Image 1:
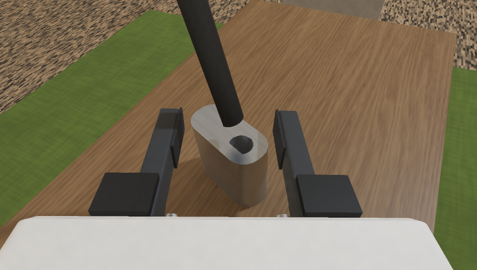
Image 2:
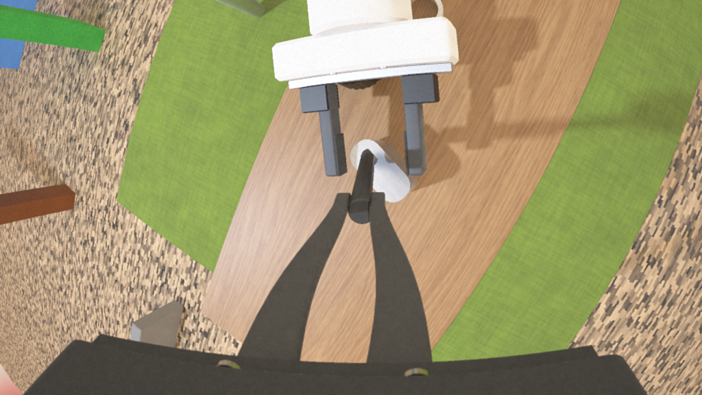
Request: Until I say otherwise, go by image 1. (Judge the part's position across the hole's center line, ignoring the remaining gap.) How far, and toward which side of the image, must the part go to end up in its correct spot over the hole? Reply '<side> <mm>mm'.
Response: right 3.3mm
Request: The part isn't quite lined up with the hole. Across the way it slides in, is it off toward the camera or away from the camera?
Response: away
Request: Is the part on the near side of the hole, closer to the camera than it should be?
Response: No
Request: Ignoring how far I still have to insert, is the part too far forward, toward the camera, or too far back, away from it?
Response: It's too far back.
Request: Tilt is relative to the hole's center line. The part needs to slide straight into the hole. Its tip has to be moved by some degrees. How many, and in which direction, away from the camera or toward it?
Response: 13 degrees, away from the camera.
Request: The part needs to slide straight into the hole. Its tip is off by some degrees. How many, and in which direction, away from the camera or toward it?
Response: 13 degrees, toward the camera.
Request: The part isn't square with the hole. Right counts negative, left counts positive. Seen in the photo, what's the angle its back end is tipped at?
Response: 10°
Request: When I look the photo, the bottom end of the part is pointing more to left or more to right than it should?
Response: right
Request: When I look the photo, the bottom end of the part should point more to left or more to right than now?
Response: left
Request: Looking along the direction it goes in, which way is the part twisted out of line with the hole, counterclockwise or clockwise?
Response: It's twisted 43° clockwise out of line.
